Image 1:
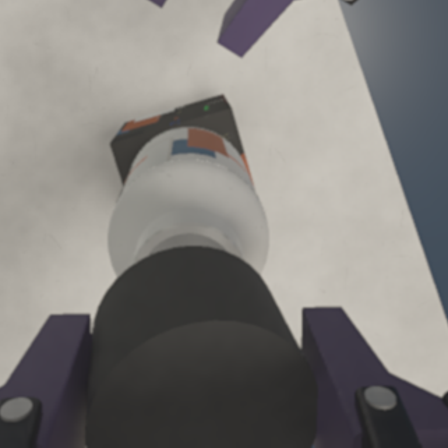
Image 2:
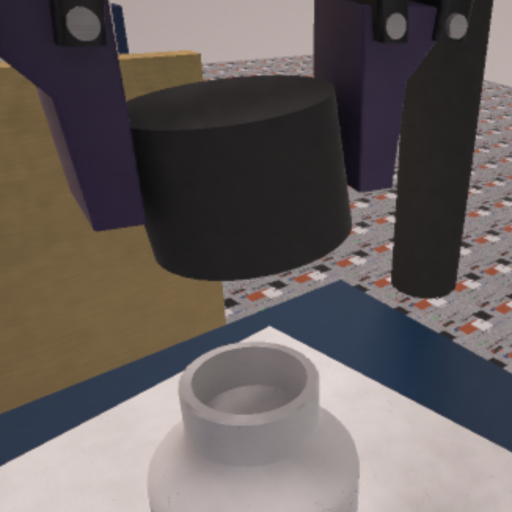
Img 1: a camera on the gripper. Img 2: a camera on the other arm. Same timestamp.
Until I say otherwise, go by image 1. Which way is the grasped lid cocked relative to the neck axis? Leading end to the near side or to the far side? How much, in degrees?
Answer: near side, 4 deg
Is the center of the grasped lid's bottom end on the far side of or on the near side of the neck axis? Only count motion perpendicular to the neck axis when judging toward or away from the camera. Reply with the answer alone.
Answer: near side
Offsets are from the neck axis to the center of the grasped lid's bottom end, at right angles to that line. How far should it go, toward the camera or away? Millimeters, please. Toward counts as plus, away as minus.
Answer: -8.8 mm
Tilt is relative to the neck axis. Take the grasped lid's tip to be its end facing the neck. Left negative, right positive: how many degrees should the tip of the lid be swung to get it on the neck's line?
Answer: 8°
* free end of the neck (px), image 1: (188, 279)
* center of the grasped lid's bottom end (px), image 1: (186, 330)
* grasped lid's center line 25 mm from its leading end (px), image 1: (203, 409)
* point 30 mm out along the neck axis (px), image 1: (189, 329)
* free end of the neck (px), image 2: (250, 378)
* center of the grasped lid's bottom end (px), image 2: (255, 235)
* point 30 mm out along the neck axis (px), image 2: (243, 281)
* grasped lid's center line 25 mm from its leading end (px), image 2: (230, 121)
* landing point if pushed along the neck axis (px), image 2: (265, 395)
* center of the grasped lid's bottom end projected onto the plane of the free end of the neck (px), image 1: (186, 253)
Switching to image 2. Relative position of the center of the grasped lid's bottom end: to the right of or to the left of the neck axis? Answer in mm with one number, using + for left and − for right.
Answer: -3.5
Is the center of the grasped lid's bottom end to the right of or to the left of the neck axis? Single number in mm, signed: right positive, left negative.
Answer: 3.5
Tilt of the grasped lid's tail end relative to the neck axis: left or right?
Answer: left
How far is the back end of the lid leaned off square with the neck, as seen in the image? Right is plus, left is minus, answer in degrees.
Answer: -9°
